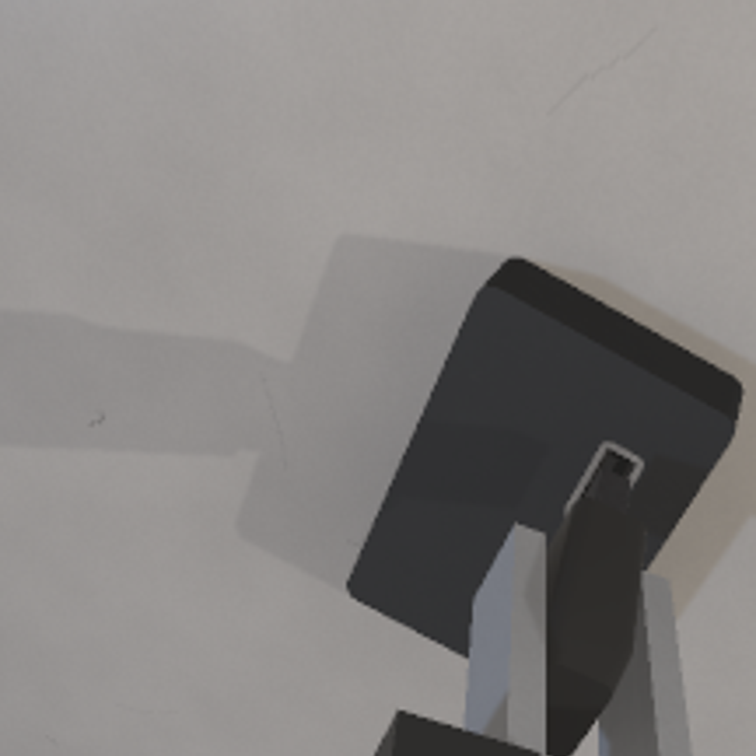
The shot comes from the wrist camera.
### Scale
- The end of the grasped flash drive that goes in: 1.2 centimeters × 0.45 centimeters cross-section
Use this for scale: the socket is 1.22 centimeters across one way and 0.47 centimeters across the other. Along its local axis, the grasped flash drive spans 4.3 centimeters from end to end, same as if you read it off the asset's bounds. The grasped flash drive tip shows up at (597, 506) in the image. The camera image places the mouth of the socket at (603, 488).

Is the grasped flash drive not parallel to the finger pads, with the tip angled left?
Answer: no
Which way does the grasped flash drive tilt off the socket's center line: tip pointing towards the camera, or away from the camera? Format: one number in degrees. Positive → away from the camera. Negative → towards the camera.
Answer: -1
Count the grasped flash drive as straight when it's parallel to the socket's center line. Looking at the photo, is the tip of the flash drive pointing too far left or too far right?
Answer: It's pointing too far left.
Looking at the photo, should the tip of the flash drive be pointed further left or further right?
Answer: It should be pointed further right.
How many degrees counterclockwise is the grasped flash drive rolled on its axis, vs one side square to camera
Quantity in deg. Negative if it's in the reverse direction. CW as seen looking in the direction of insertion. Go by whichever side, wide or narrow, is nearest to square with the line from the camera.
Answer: -17
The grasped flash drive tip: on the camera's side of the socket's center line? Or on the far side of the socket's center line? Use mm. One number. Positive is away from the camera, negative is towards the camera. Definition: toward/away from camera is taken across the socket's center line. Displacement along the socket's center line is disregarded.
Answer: -1.1
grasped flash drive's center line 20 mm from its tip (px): (581, 590)
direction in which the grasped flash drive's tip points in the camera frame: [0.11, -0.58, 0.81]
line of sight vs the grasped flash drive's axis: 31°
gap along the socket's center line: 7.2 mm
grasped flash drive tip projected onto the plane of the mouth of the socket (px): (607, 482)
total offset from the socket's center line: 1.2 mm
